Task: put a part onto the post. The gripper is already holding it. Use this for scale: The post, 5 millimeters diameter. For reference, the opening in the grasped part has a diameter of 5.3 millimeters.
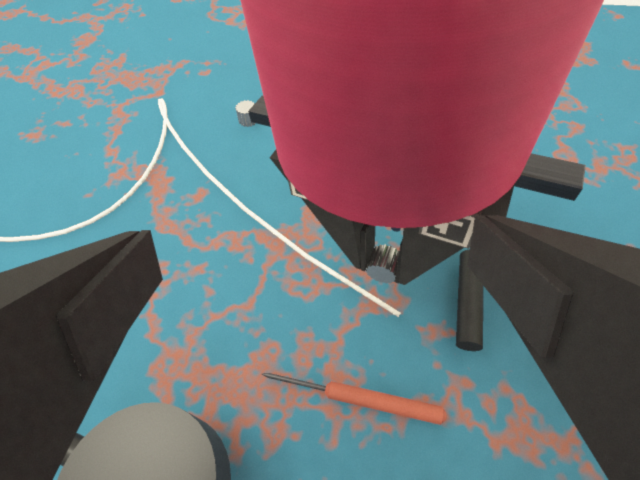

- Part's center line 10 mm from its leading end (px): (382,269)
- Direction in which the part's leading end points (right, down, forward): [0.37, -0.78, 0.50]
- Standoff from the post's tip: 12.6 mm
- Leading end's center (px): (387,253)
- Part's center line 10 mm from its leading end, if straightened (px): (383,269)
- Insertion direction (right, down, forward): [0.34, -0.79, 0.51]
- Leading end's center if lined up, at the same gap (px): (389,247)
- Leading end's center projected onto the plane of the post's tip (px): (393,235)
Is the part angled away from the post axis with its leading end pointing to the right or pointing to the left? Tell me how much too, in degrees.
2° right
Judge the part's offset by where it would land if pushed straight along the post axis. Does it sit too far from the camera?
Yes.
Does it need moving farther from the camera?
No.
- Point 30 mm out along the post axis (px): (380,276)
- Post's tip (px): (395,228)
